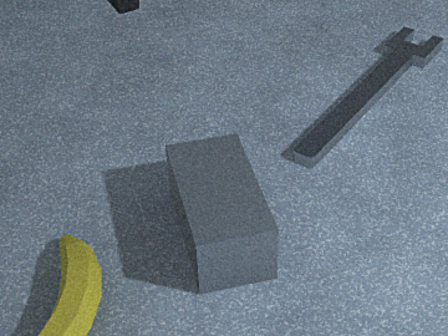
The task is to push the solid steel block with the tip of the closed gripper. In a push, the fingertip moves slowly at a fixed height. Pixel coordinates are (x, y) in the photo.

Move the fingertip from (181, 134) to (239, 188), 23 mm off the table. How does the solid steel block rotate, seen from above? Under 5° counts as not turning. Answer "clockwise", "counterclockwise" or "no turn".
clockwise
